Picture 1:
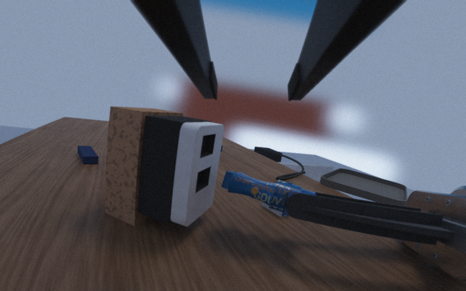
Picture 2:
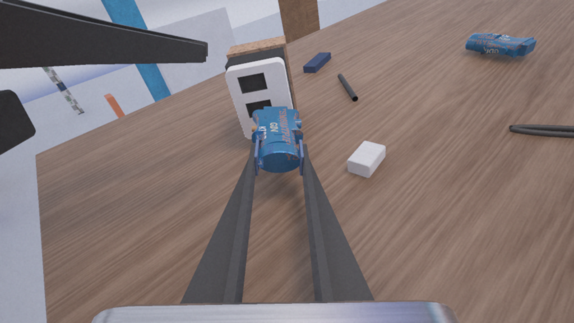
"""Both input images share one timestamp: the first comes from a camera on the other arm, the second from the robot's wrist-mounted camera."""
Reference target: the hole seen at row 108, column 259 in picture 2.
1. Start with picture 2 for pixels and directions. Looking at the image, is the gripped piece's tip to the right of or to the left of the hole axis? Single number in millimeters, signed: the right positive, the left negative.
14.7

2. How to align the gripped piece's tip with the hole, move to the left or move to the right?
Left

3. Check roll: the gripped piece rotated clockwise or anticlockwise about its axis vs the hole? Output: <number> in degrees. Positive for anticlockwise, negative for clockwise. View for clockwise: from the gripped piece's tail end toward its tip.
-12

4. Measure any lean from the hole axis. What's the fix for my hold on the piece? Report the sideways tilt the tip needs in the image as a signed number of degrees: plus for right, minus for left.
4°

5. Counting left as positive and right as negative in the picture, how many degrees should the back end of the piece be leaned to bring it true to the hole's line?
4°

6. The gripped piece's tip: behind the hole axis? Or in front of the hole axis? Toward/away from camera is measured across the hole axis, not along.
In front

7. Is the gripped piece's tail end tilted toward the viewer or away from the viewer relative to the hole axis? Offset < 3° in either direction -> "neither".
Away

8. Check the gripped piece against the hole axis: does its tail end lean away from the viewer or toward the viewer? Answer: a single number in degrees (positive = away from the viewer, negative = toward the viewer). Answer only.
5
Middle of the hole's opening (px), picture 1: (203, 179)
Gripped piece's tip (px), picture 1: (226, 178)
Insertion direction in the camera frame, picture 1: [-0.94, -0.20, 0.26]
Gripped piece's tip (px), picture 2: (275, 112)
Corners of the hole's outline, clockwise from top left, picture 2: (245, 104), (269, 99), (273, 113), (250, 117)
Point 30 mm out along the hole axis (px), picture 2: (257, 124)
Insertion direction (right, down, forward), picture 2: [-0.02, -0.61, 0.79]
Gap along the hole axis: 12.9 mm
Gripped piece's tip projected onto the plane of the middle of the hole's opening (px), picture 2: (275, 105)
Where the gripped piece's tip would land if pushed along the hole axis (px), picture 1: (211, 174)
